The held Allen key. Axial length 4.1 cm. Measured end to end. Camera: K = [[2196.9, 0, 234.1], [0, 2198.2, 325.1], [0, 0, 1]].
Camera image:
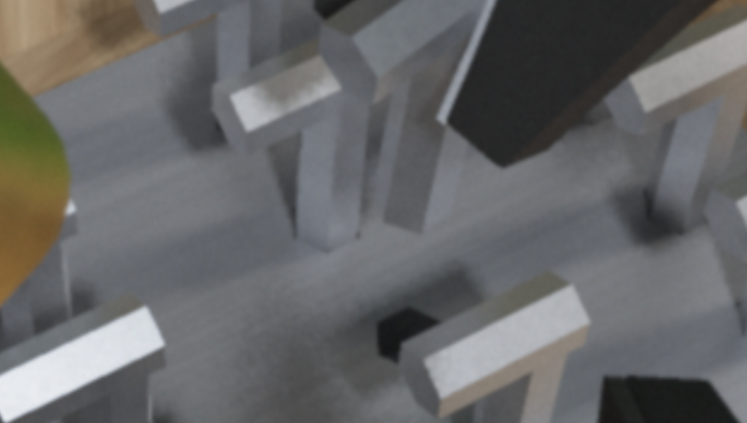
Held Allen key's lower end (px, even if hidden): [411, 202]
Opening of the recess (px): [410, 338]
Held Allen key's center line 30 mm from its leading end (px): [449, 31]
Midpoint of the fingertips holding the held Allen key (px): [426, 83]
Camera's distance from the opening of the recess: 24.5 cm
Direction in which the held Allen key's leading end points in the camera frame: [-0.04, 0.45, 0.89]
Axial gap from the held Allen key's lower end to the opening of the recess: 27 mm
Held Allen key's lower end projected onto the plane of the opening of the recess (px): [392, 347]
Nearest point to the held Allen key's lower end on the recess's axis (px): [431, 193]
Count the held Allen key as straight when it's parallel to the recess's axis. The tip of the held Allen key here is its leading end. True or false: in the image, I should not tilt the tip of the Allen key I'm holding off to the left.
True
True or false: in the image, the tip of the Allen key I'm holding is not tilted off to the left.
False
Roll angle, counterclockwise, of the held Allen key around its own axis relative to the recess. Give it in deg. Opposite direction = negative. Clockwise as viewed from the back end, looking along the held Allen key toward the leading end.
+11
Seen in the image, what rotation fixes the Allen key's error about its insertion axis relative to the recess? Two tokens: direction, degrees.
clockwise 11
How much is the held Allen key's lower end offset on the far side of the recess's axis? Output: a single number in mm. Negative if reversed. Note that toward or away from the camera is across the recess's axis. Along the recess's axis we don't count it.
-1
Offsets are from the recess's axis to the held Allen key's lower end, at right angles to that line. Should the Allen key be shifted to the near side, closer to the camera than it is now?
No
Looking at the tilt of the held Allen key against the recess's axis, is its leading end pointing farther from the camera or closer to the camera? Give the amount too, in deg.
Farther, 5 degrees
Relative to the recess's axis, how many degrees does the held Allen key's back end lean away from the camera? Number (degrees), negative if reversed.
-5
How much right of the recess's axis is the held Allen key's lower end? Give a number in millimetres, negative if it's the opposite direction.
-2
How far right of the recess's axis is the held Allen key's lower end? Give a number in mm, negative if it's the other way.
-2
